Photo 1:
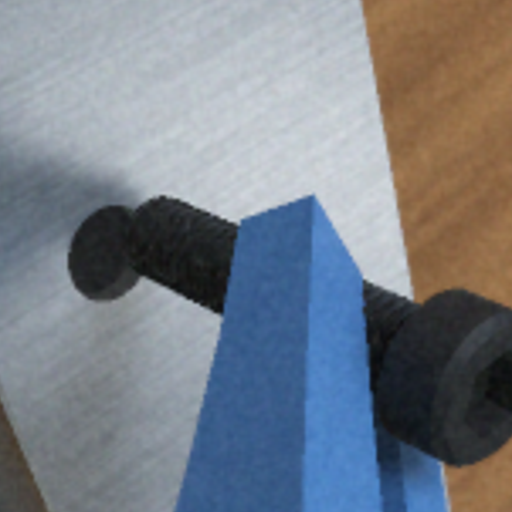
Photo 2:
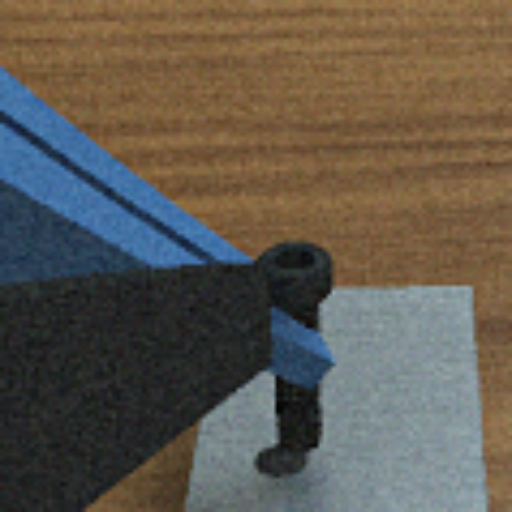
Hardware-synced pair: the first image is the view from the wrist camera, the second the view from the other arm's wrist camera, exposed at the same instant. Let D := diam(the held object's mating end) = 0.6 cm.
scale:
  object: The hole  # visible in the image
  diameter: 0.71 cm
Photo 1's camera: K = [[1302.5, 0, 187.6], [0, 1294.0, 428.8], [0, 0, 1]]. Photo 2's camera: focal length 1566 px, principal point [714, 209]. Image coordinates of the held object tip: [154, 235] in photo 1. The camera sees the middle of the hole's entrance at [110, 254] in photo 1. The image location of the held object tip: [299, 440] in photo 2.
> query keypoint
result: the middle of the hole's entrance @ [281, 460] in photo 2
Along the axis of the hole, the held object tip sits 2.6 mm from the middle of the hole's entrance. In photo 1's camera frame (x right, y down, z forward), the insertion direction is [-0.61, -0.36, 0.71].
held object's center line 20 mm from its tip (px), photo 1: [360, 331]
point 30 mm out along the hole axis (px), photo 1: [420, 396]
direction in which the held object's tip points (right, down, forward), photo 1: [-0.63, -0.39, 0.67]
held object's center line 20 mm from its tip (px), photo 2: [296, 323]
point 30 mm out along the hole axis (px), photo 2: [271, 274]
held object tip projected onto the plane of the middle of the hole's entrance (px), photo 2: [300, 455]
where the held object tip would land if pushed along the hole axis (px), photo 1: [133, 226]
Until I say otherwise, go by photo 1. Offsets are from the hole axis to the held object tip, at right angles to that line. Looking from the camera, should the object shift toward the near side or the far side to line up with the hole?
Near side
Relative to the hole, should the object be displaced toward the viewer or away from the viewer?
Toward the viewer
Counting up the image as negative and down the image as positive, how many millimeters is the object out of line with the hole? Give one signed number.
-2.5 mm
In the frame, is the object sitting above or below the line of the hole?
Above
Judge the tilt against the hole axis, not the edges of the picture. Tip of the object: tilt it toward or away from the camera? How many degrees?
Away, 3°
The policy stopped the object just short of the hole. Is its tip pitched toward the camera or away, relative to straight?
Its tip is pitched toward the camera.
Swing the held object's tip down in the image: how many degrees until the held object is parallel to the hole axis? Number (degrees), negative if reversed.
+1
